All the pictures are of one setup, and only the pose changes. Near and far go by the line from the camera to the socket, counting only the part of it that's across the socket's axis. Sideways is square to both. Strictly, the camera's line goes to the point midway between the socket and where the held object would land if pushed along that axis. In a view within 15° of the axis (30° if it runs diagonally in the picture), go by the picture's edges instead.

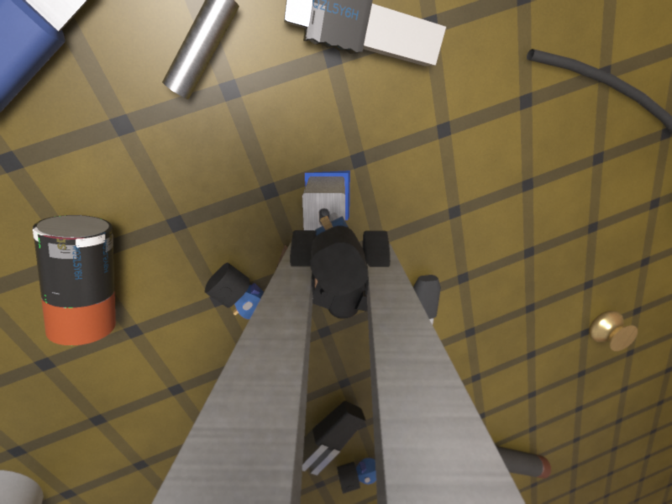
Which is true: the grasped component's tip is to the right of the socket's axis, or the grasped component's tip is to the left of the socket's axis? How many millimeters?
right, 4.9 mm
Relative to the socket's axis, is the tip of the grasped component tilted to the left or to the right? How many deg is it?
left, 2 deg
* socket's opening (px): [324, 217]
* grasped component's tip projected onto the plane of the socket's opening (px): [336, 217]

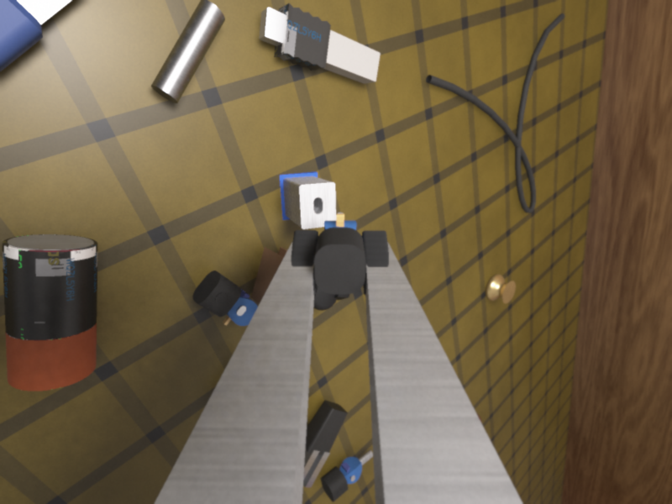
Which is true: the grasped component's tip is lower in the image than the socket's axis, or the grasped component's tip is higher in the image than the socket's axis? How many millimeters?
lower, 0.8 mm
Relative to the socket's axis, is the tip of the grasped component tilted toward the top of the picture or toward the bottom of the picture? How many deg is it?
up, 18 deg
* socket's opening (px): [318, 205]
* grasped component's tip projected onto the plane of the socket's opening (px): [320, 209]

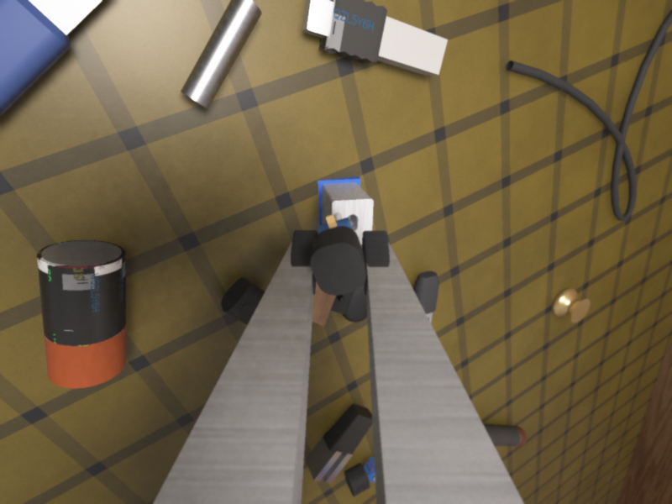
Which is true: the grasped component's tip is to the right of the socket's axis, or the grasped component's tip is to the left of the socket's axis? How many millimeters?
left, 6.3 mm
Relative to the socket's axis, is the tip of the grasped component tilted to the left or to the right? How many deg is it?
right, 11 deg
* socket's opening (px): [352, 223]
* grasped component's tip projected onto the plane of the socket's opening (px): [337, 217]

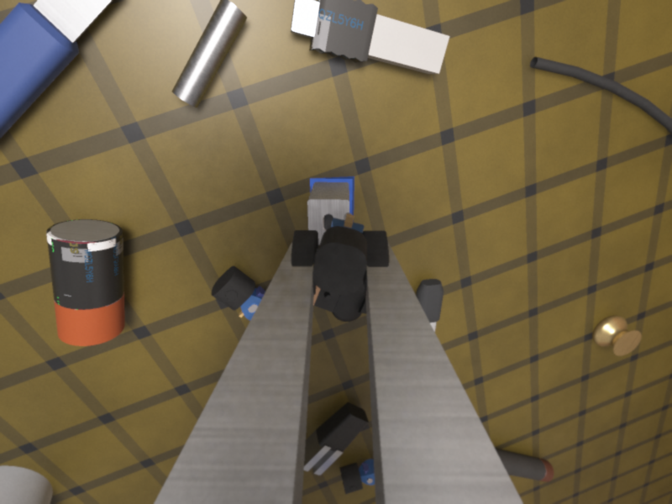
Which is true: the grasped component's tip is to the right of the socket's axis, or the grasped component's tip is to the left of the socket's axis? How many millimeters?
right, 7.7 mm
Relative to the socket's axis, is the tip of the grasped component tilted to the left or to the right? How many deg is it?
right, 3 deg
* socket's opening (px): [328, 222]
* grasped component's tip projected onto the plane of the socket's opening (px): [347, 215]
